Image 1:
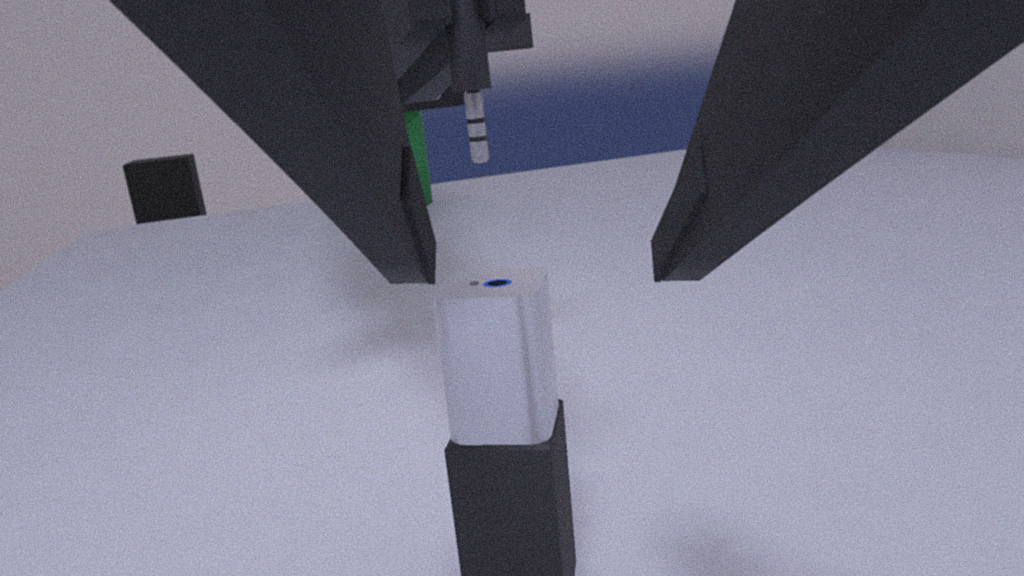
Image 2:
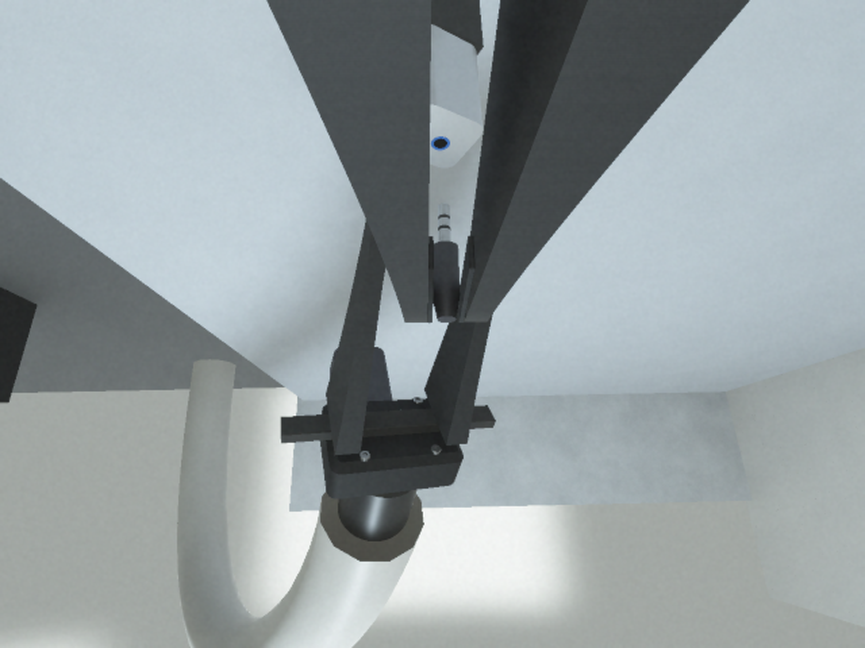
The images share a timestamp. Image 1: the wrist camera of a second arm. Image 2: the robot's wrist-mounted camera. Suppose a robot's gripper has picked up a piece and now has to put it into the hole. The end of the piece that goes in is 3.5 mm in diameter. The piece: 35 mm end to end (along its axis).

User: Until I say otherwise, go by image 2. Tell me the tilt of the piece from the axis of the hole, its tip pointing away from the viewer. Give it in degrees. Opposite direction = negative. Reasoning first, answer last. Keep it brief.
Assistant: If it were straight, the piece would be seen about 55° from end-on
It's seen about 55° from end-on
Its rear end leans 55 - 55 = 0°
Final answer: 0
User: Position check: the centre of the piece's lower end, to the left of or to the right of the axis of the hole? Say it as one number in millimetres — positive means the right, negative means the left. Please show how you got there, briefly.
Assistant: Tip at (443, 205), hole at (440, 143)
Gap along the axis ≈ 24.8 mm
Pushed straight in, it lands at (440, 136)
Its miss has a component of 0.6 px to the right
Scale that way ≈ 3.22 px/mm
Offset = 0.6 / 3.22 = 0.2 mm
Final answer: 0.2
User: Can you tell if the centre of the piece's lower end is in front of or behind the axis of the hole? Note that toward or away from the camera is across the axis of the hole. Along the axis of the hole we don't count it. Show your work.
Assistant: Image 2: tip at (443, 205), hole at (440, 143)
Image 1: tip at (480, 162), hole at (497, 283)
Let g be the gap along the axis, d the offset away from image 2's camera, and s the offset to the right in image 2
s ≈ 0.2 mm
In image 2 it looks 16.6 mm out along the axis: 0.75 g + 0.66 d = 16.6
In image 1 it looks 24.6 mm out along the axis: 0.96 g - 0.25 d + 0.09 s = 24.6
Solving: g = 24.8 mm, d = -3.0 mm
Final answer: In front
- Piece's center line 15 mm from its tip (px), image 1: (471, 85)
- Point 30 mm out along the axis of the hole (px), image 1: (482, 136)
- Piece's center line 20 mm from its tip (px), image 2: (445, 267)
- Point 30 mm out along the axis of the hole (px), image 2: (443, 226)
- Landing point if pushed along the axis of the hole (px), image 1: (493, 280)
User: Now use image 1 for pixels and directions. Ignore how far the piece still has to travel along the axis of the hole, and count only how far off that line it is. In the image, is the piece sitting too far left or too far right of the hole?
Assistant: Left
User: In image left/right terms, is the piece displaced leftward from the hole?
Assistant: Yes
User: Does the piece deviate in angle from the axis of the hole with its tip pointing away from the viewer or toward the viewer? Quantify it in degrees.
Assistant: 0 degrees
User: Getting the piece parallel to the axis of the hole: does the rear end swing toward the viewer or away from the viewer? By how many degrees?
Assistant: 0 degrees
